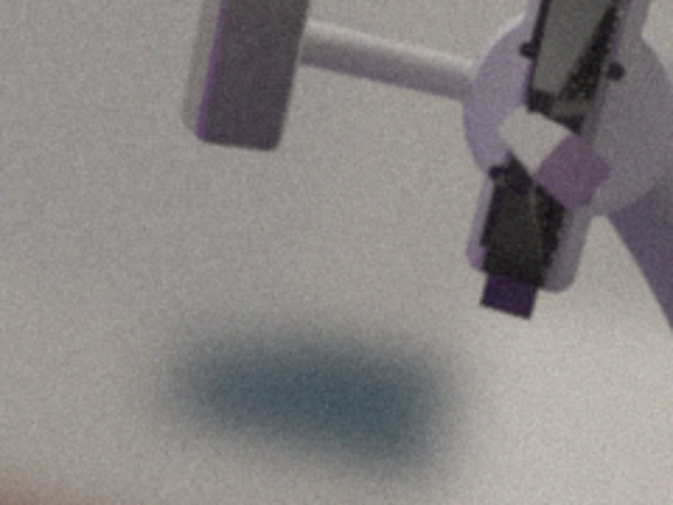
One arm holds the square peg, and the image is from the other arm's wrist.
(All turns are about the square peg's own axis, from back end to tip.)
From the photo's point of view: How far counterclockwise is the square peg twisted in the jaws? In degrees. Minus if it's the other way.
-28

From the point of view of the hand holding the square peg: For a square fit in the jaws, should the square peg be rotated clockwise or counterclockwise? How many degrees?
clockwise, 28°

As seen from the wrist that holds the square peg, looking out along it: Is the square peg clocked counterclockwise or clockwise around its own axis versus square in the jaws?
counterclockwise
